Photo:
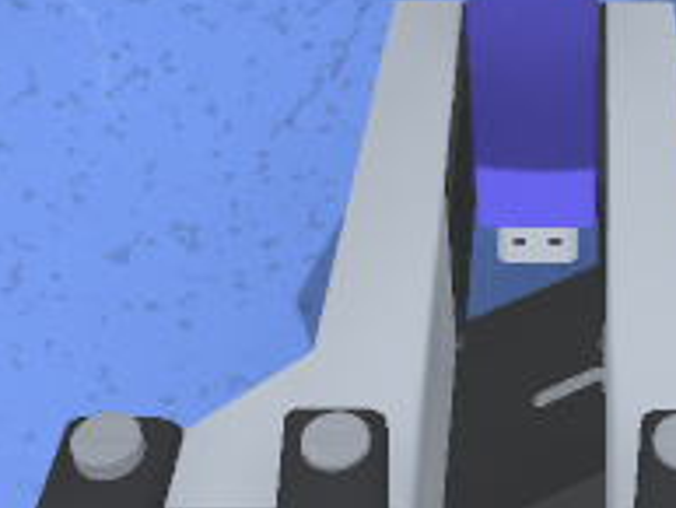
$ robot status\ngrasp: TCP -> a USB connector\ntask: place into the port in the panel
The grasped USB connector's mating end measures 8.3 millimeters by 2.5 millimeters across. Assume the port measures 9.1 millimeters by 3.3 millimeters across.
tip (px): x=538, y=255
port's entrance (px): x=572, y=387
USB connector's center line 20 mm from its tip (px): x=535, y=106
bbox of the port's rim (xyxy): [534, 367, 610, 407]
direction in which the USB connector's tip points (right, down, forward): [-0.01, 0.75, 0.66]
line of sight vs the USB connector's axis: 45°
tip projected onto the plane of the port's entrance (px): x=576, y=390
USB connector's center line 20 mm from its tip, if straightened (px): x=489, y=82
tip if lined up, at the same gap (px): x=534, y=252
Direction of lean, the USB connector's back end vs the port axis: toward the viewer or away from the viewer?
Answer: toward
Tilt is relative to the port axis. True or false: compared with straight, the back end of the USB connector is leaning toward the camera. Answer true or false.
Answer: true
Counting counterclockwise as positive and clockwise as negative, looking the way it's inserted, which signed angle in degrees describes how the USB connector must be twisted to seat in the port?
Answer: 26°
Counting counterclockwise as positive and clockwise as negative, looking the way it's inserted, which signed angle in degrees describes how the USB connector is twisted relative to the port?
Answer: -26°
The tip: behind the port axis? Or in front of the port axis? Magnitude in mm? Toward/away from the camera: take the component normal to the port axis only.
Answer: in front, 1 mm
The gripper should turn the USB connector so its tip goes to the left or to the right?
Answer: So the tip goes to the right.
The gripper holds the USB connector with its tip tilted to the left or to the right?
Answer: The tip is tilted to the left.
